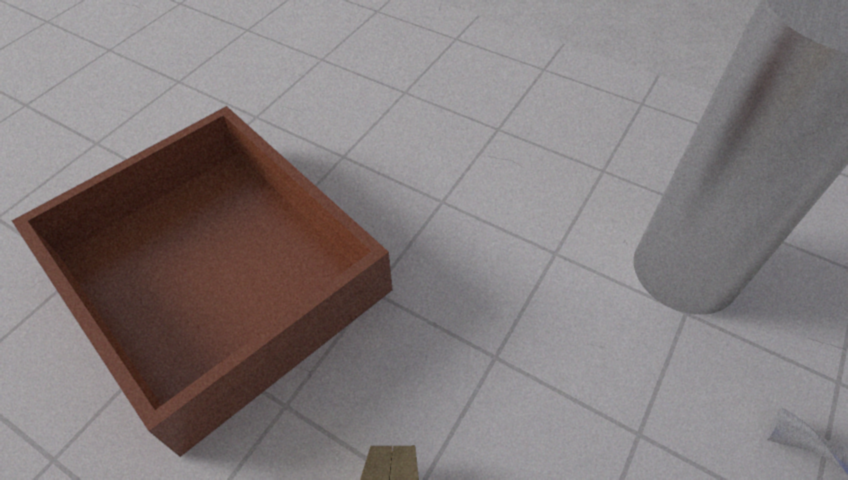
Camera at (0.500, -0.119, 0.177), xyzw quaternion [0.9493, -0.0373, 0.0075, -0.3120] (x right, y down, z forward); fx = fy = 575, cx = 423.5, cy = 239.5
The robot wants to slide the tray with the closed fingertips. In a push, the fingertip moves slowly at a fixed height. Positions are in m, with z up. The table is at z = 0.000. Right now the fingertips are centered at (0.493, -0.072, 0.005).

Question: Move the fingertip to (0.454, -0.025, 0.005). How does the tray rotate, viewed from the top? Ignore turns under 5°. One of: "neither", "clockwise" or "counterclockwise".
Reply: neither

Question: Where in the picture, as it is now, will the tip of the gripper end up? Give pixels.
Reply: (269, 328)

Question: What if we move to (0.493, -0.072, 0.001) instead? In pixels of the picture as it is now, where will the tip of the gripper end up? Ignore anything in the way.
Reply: (394, 468)
